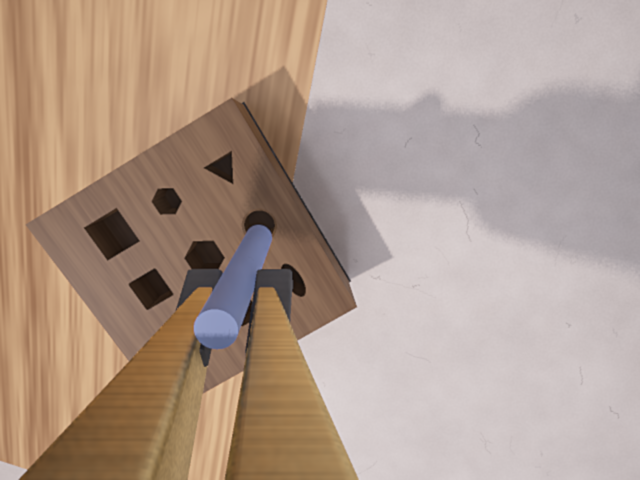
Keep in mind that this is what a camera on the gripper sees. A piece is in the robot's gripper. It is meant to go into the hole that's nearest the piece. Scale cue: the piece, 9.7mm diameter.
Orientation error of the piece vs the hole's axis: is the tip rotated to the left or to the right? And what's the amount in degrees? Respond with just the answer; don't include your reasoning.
right, 2.4°
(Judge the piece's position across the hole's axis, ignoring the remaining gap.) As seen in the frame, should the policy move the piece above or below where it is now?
Above
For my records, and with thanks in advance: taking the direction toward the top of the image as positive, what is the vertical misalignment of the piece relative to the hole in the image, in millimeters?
-1.7 mm
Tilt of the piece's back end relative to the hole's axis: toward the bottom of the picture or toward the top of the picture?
down
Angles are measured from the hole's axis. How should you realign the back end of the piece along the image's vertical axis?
Tilt it up
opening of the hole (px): (259, 225)
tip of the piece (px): (258, 237)
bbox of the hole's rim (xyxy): [243, 210, 274, 240]
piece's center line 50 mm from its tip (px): (234, 289)
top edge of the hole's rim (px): (258, 210)
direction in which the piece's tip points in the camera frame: [0.00, -0.28, 0.96]
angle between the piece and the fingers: 25.4°
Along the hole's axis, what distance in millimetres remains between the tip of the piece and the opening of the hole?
Unclear from nearly end-on: roughly 0 to 18 mm. A look from the side would help.
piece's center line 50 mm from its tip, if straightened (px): (241, 277)
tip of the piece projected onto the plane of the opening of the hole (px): (262, 229)
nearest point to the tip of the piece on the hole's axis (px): (255, 233)
